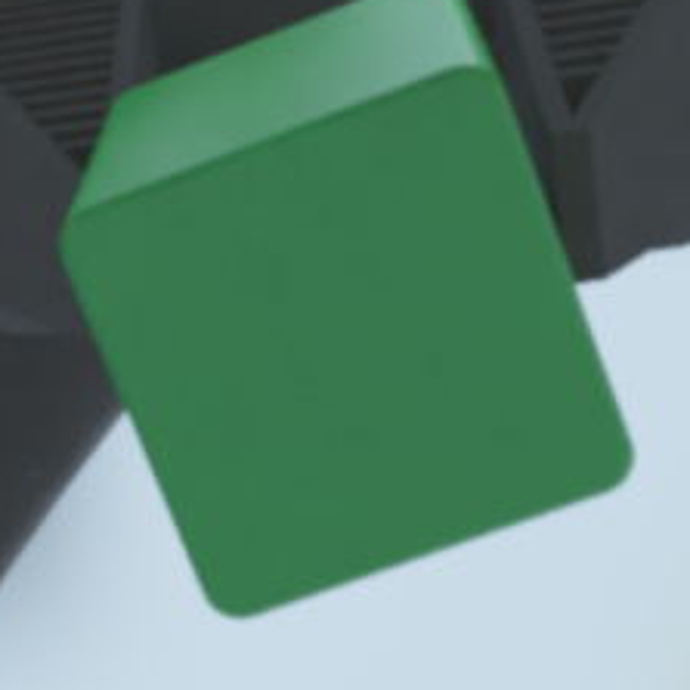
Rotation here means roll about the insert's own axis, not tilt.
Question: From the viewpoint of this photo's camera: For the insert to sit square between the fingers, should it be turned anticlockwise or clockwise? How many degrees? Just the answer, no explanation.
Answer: Clockwise, 13.1°
